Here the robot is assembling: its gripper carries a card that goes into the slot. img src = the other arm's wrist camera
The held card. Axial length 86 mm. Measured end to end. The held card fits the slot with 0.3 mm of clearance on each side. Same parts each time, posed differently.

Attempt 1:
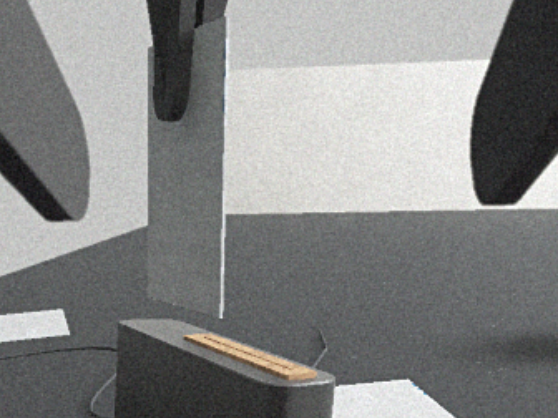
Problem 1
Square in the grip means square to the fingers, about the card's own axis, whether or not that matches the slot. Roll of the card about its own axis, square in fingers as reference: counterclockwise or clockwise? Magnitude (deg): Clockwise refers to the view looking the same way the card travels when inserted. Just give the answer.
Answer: Counterclockwise, 5°
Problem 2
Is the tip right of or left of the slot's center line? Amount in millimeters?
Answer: Left, 22 mm
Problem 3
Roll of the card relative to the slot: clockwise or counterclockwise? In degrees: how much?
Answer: Clockwise, 3°
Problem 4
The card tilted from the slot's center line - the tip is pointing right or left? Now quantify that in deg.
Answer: Right, 3°
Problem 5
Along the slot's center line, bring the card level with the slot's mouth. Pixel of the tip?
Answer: (179, 350)
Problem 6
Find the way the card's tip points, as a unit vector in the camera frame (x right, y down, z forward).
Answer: [-0.04, 0.98, 0.18]

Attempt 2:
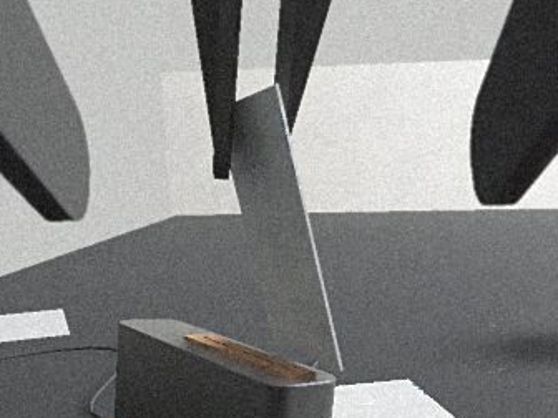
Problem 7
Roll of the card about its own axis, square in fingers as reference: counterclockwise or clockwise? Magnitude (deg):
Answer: Counterclockwise, 23°
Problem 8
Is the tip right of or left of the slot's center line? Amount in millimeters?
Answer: Right, 21 mm
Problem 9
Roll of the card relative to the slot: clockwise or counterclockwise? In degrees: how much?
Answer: Clockwise, 13°
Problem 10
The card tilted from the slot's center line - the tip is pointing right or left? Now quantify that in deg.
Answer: Right, 18°
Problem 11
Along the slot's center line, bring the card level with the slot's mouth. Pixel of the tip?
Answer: (304, 357)
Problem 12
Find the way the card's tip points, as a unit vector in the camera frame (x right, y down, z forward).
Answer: [0.23, 0.94, 0.27]

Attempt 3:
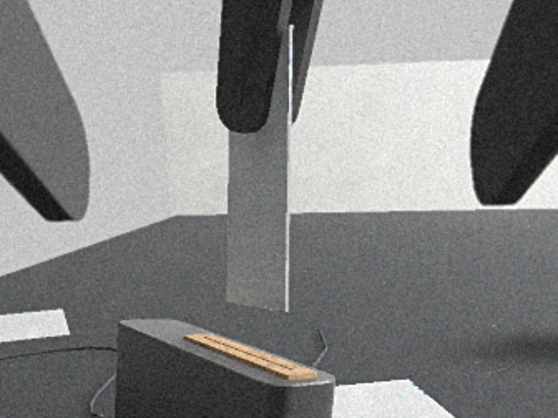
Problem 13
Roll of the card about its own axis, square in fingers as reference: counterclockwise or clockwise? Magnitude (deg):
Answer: Clockwise, 28°
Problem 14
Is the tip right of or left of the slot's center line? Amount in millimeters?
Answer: Right, 2 mm
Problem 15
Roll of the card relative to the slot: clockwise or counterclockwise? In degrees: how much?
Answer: Clockwise, 13°
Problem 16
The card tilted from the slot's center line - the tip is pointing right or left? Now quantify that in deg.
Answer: Right, 4°
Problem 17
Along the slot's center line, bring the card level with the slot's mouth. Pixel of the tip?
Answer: (250, 351)
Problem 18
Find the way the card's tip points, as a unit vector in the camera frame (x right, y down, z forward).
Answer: [-0.02, 1.00, 0.10]

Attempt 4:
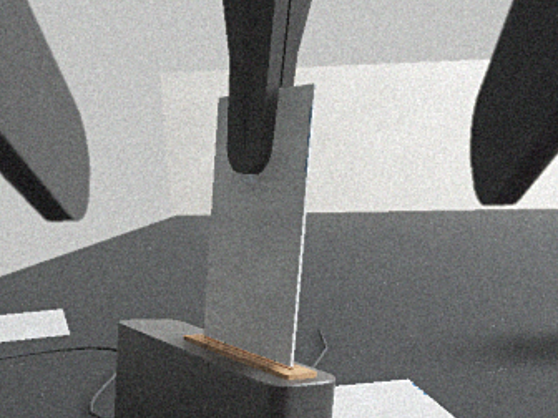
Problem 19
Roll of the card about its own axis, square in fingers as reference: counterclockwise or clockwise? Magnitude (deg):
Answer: 0°
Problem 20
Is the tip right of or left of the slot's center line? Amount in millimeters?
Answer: 0 mm
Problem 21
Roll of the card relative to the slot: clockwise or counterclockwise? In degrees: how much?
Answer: 0°
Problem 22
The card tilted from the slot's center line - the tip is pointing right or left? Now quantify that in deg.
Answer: 0°
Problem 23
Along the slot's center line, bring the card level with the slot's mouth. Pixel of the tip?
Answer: (244, 351)
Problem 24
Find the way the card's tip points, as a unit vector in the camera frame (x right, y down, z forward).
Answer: [-0.08, 0.98, 0.17]

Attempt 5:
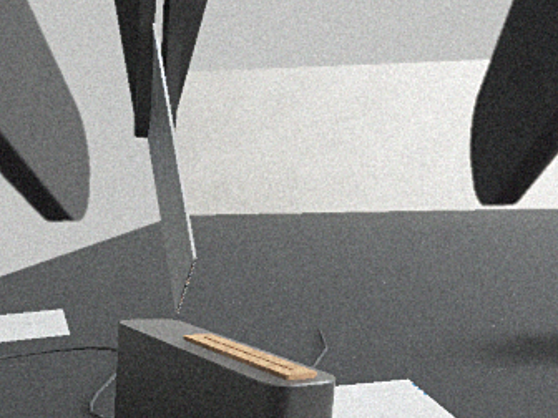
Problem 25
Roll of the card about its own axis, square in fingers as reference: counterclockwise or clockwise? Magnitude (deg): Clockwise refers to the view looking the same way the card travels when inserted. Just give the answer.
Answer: Clockwise, 2°
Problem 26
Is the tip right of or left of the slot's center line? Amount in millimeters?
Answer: Left, 22 mm
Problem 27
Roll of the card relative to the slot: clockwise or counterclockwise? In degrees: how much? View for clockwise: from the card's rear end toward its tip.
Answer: Clockwise, 21°
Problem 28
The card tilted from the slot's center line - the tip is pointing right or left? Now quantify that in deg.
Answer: Right, 13°
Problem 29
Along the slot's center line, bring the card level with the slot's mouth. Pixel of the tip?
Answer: (181, 345)
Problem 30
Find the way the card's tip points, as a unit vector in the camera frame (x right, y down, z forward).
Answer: [0.19, 0.95, -0.24]

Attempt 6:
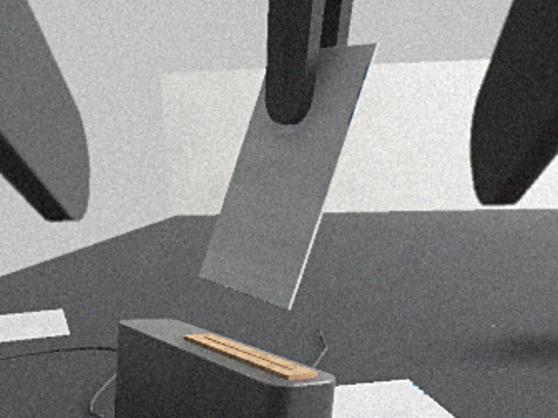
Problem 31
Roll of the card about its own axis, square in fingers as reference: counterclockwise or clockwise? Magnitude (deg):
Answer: Clockwise, 1°
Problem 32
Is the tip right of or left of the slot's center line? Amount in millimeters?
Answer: Left, 3 mm
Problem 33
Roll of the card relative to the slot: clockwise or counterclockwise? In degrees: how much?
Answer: Counterclockwise, 2°
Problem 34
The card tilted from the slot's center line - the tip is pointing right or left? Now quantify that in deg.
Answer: Left, 14°
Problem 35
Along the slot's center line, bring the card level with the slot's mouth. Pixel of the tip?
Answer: (236, 350)
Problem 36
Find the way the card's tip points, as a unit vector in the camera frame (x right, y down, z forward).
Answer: [-0.32, 0.95, 0.05]

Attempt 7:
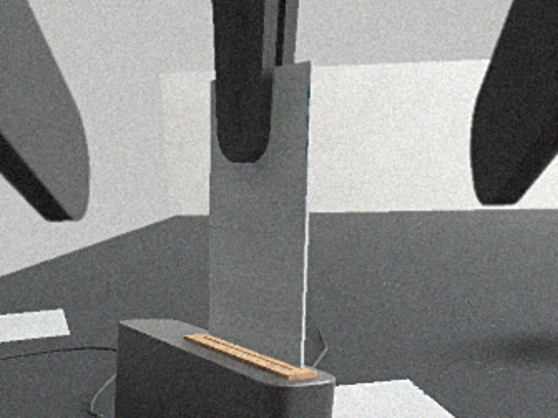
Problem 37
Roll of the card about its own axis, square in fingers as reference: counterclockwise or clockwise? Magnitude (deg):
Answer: Clockwise, 7°
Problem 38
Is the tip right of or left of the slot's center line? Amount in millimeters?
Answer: Right, 2 mm
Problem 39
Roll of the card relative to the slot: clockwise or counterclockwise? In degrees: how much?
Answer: Clockwise, 1°
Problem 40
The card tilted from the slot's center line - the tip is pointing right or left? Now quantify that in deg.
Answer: Right, 3°
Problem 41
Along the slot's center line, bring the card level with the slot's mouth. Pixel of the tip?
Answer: (250, 361)
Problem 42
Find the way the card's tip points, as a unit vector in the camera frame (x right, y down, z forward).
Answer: [-0.03, 0.98, 0.21]
